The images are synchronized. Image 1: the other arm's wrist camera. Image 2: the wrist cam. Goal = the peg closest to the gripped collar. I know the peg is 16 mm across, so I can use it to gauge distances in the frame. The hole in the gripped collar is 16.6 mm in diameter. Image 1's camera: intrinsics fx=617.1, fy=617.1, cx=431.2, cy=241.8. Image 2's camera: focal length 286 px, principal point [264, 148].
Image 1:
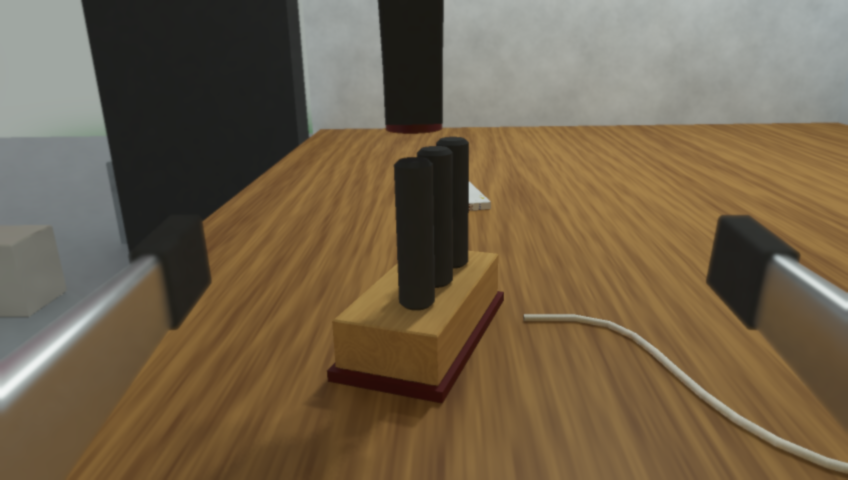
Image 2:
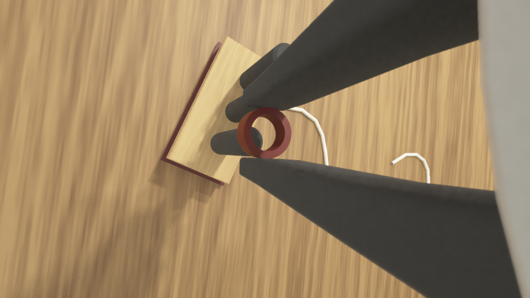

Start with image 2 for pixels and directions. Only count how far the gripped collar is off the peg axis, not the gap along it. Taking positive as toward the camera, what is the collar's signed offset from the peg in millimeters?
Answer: -1.3 mm
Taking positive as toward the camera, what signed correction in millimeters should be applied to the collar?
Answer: +1.3 mm
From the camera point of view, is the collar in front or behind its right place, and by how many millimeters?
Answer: Behind, 1.3 mm
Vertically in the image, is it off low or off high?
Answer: High
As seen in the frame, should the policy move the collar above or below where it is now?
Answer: Below
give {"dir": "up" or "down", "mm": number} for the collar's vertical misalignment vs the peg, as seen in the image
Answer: {"dir": "up", "mm": 3.0}
